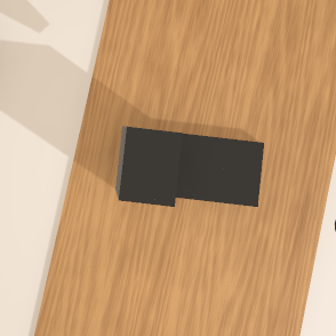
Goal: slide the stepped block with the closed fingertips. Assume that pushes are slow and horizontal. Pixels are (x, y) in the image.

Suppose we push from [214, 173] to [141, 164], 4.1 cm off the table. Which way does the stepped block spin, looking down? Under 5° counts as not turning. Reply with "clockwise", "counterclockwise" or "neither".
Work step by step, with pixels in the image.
In the image, it goes mostly left.
The center of mass is at [163, 164]. Projected to the push's height, it's at [167, 166].
The push's line passes through the center of mass.
Pushing left, through the center of mass, slides it with almost no turn.
Answer: neither
